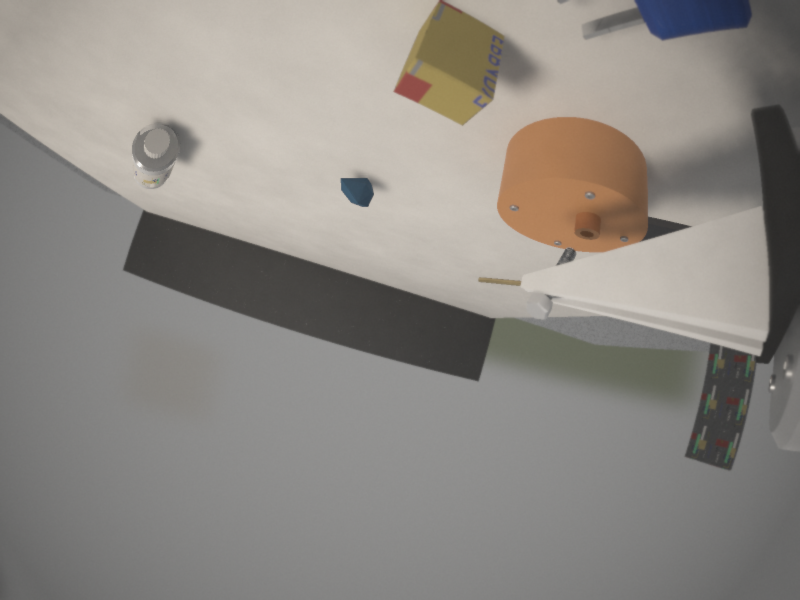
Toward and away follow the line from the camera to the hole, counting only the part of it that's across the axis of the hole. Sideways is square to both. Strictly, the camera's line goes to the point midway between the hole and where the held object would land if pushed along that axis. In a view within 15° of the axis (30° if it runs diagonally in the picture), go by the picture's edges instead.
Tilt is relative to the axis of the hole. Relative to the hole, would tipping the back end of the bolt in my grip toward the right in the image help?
Yes

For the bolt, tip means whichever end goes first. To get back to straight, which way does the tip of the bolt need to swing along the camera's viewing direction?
Toward the camera

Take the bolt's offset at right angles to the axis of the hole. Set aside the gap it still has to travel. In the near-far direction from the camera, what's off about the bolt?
It's too near the camera.

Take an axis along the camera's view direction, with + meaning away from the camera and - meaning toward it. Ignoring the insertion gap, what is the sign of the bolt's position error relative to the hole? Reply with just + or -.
-

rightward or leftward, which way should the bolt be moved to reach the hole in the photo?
rightward
